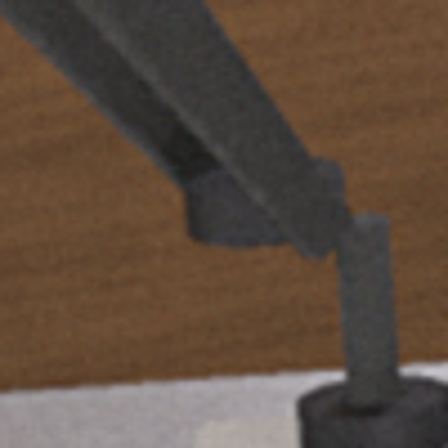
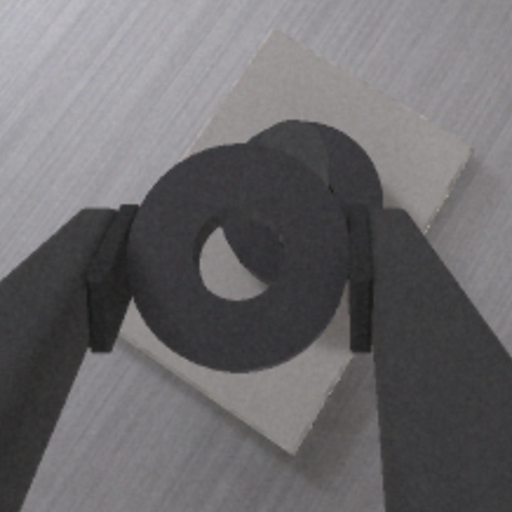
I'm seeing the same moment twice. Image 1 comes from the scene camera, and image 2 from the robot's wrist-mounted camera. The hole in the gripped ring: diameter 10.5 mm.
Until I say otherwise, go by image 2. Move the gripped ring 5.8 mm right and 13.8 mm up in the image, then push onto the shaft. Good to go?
Yes. It's already straight, so go ahead.
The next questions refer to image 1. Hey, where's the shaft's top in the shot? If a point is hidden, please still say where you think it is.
(361, 220)
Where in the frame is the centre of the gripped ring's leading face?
(267, 226)
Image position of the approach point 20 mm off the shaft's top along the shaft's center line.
(351, 101)
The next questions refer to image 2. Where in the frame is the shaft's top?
(292, 153)
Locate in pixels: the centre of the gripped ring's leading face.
(242, 262)
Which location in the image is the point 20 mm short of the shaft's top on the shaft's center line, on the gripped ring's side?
(284, 108)
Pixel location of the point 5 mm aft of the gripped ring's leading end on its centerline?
(240, 257)
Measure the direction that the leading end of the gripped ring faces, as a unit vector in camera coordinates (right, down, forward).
[-0.02, 0.36, 0.93]
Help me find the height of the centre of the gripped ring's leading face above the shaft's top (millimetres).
0.6
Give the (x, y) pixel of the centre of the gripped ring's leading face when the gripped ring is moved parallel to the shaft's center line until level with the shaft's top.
(243, 263)
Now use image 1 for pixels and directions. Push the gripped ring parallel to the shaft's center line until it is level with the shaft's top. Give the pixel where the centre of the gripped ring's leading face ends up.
(267, 229)
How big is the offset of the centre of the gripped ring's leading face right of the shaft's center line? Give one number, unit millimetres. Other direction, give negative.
-14.9
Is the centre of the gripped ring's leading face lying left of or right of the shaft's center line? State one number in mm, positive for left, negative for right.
14.9
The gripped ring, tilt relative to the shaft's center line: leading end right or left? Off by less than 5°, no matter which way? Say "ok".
ok
